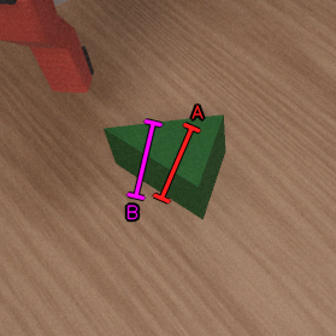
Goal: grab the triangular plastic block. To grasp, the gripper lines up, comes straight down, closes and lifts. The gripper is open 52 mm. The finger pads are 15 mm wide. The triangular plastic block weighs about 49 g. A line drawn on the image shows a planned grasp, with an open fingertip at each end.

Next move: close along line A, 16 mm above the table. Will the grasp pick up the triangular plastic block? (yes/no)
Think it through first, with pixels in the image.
Open fingertips: (161, 198) and (191, 127)
Way in: clear.
The fingers overlap it by 18 mm from their tips.
Width at the pads: 38 mm
Once gripped, the pads press on it about 20° from head-on.
Weight: about 49 g
Center of mass: (178, 160), 1 mm horizontally from the middle of where it's gripped
The pads can hold that.
Answer: yes
